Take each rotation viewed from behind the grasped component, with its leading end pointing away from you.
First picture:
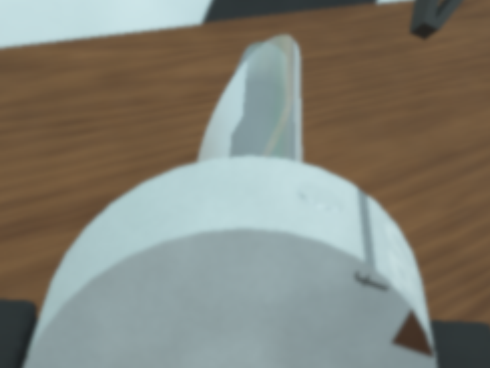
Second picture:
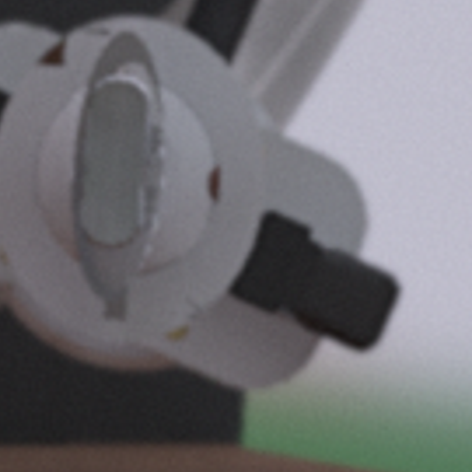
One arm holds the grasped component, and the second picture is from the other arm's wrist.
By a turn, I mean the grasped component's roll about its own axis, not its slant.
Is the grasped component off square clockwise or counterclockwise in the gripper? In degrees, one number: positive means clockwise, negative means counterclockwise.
20
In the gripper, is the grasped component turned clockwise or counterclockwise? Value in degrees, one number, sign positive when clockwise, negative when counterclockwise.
20
